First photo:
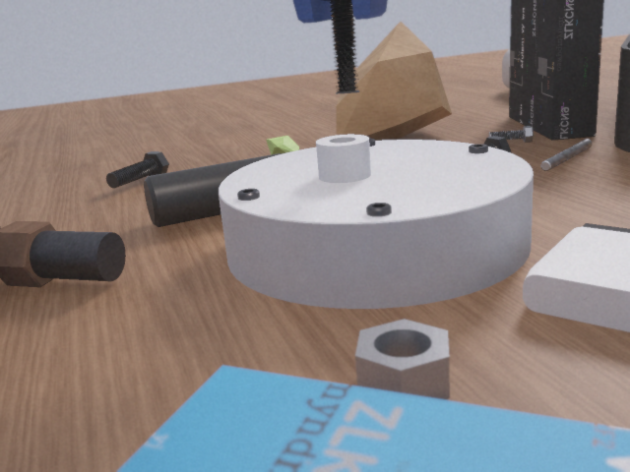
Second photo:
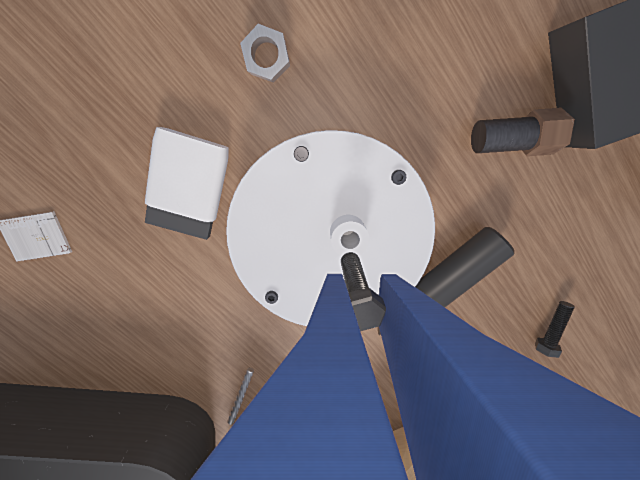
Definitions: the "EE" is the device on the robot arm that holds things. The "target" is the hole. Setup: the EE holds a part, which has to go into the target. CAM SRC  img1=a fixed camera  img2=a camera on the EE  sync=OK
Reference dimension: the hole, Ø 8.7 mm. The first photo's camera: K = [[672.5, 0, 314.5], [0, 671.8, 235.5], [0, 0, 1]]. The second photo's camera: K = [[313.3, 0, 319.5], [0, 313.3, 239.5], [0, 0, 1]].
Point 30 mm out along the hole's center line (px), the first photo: x=335, y=44
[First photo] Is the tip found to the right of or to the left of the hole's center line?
Right
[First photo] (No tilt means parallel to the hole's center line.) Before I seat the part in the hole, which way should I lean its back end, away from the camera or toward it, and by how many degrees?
Toward the camera, by 8 degrees.
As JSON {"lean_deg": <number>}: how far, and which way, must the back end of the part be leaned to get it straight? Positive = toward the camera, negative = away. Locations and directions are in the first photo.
{"lean_deg": 8}
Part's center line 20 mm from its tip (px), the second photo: x=357, y=288
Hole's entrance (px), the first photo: x=342, y=140
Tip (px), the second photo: x=349, y=260
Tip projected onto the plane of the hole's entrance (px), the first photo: x=350, y=137
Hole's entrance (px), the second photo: x=350, y=240
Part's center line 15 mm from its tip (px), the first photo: x=344, y=44
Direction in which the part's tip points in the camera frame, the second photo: [-0.05, -0.45, 0.89]
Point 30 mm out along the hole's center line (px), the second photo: x=359, y=267
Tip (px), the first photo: x=347, y=93
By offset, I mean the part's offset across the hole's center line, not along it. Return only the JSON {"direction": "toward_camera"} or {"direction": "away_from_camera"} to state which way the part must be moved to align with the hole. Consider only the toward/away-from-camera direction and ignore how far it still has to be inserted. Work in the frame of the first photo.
{"direction": "toward_camera"}
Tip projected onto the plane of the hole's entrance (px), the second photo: x=346, y=247
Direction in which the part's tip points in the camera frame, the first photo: [0.07, 0.98, 0.21]
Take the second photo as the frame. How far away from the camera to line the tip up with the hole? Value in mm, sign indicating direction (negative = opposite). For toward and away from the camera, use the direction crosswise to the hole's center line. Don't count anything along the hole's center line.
-3.0
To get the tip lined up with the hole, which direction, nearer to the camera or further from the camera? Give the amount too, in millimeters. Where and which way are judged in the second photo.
3.0 mm nearer
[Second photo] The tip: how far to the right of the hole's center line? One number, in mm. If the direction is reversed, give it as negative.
-2.6
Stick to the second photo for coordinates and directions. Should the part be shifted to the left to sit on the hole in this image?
No
